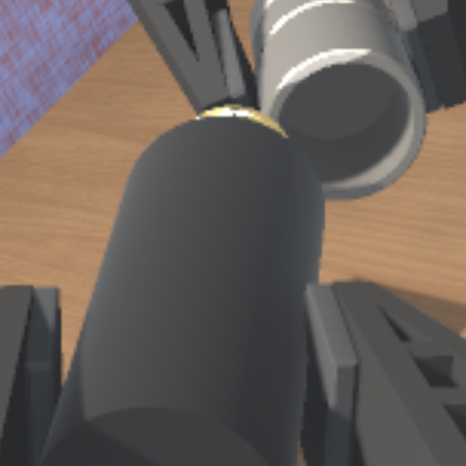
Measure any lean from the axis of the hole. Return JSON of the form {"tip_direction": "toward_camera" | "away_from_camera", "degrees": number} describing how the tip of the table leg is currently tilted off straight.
{"tip_direction": "away_from_camera", "degrees": 6}

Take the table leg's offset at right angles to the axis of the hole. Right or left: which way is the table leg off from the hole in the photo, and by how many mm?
Left, 14.5 mm

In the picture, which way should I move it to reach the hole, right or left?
right

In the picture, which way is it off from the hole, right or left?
left

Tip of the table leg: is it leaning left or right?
Right.

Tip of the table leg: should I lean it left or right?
Left.
